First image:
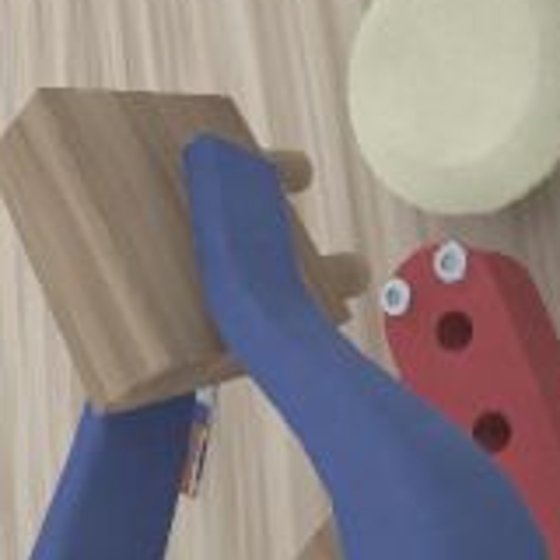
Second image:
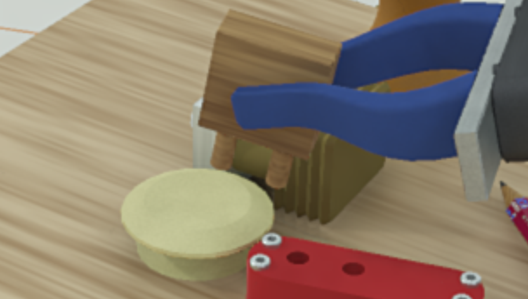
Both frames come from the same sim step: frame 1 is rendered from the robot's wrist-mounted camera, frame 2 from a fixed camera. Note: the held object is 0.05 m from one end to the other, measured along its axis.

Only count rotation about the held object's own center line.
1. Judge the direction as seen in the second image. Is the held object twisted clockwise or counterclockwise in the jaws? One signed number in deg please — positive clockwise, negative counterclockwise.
-1
